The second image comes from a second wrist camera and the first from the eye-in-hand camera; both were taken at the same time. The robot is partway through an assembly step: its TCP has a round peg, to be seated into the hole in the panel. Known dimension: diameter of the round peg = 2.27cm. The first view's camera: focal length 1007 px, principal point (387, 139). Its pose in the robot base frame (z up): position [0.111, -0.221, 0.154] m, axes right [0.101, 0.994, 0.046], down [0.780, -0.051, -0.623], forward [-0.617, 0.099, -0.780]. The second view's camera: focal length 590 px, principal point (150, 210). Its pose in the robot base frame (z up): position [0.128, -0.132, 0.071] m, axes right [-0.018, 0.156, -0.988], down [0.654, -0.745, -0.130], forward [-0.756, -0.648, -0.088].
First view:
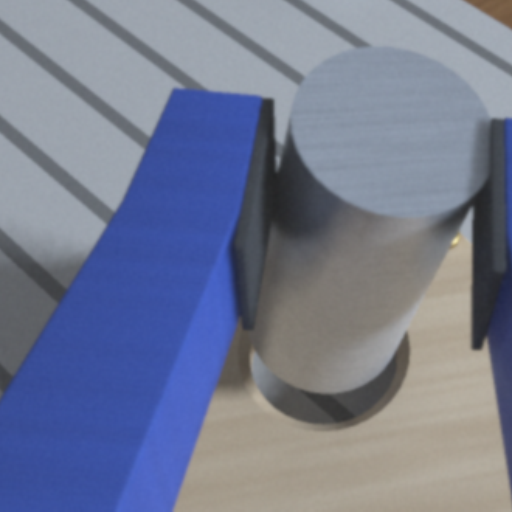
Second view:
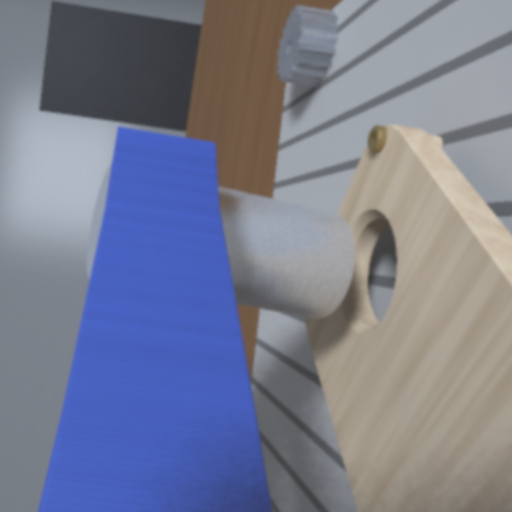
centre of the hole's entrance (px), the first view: (324, 348)
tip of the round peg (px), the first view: (324, 318)
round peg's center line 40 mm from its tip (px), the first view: (379, 170)
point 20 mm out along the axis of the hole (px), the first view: (323, 282)
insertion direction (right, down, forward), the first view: [-0.05, 0.62, 0.78]
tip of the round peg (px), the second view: (322, 265)
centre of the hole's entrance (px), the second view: (365, 270)
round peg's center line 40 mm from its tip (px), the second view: (143, 228)
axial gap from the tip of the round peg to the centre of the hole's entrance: 9 mm
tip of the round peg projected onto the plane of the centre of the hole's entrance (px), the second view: (365, 270)
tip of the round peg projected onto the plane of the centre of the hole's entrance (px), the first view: (324, 348)
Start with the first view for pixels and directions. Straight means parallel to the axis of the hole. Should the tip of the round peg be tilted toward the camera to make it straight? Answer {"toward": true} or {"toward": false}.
{"toward": true}
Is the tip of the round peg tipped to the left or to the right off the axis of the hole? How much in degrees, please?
left, 9.3°
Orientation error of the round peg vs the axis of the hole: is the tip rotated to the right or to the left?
left
